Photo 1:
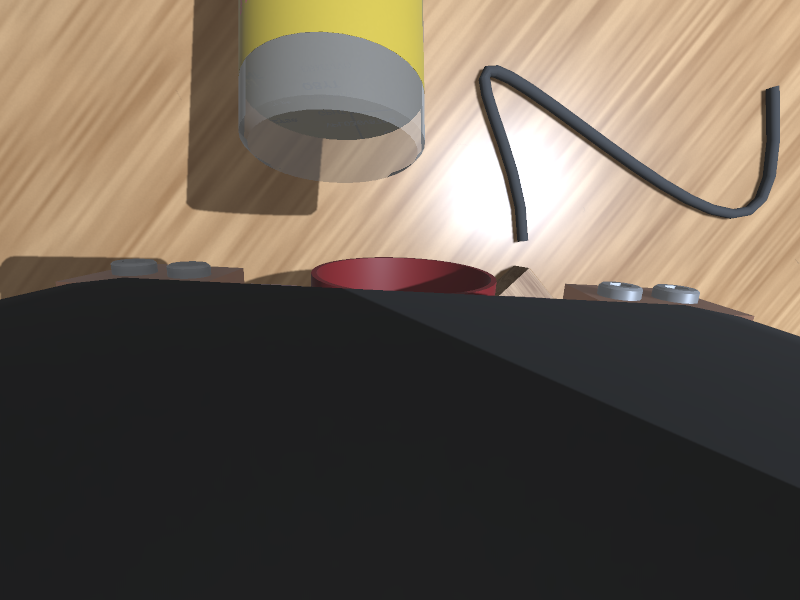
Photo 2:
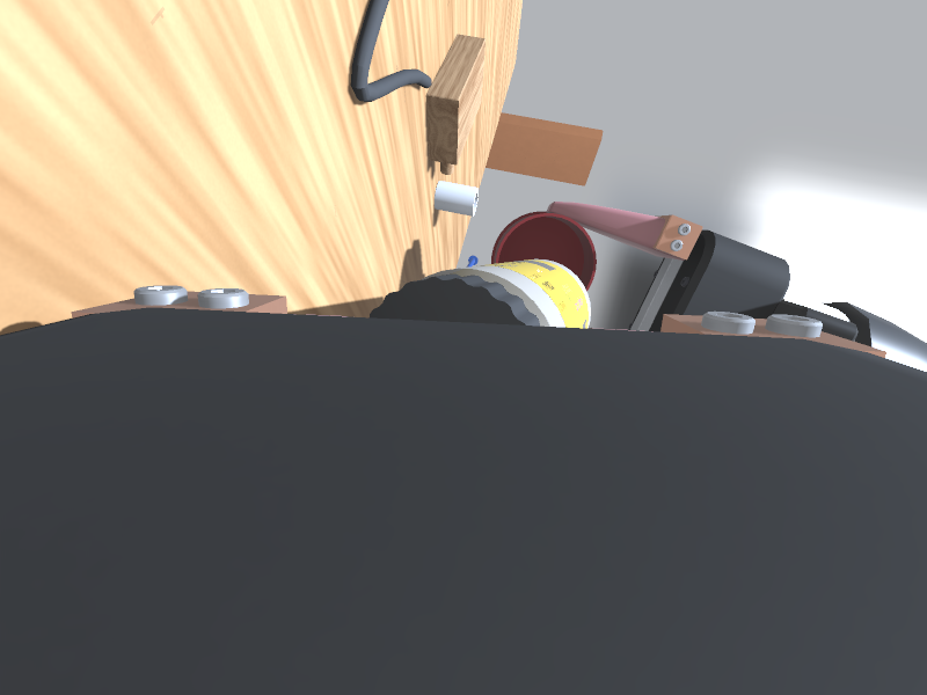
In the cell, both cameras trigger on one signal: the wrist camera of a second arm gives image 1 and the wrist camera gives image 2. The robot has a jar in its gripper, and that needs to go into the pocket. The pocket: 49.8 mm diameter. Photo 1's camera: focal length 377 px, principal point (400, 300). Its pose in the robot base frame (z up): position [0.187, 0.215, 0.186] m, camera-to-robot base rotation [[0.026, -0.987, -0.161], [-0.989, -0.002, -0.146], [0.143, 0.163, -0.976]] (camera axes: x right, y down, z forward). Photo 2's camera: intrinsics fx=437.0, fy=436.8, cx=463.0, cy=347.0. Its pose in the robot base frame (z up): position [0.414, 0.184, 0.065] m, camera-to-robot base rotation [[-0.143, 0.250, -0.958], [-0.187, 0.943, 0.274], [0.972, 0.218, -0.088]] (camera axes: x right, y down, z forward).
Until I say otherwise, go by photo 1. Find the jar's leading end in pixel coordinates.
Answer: (335, 154)
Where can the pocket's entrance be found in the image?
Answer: (403, 272)
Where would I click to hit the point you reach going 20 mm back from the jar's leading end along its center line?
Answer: (335, 82)
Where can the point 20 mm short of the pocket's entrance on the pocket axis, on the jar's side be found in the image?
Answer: (407, 201)
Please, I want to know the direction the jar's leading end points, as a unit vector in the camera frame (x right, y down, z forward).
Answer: [0.01, 1.00, -0.04]
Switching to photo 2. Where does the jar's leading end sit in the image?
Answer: (537, 311)
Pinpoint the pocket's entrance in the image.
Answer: (545, 265)
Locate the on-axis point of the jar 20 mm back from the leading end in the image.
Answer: (528, 318)
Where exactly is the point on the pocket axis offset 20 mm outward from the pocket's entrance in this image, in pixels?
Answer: (552, 269)
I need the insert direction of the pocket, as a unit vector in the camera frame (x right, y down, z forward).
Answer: [0.03, -0.27, 0.96]
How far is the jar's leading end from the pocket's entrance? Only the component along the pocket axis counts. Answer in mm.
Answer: 31.5 mm
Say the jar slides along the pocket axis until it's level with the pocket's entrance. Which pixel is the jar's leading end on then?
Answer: (529, 300)
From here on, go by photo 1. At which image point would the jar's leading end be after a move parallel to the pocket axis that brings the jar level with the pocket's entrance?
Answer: (336, 268)
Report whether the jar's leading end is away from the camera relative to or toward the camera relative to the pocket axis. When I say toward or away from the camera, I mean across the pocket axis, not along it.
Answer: Away
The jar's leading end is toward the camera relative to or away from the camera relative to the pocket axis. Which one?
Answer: Away
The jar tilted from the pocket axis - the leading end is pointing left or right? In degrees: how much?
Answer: 2° right
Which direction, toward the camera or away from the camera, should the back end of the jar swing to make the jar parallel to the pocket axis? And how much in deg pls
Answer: 18° toward
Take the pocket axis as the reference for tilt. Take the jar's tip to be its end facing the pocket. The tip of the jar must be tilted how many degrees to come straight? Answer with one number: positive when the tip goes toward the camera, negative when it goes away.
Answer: -18°
